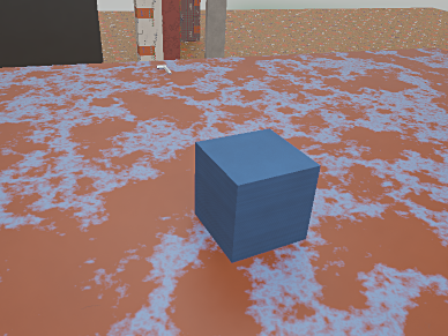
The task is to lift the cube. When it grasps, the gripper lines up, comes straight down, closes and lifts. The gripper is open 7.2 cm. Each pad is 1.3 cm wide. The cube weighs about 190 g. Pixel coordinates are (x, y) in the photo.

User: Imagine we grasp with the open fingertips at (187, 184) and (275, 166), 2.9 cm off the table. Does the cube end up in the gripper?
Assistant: Yes.
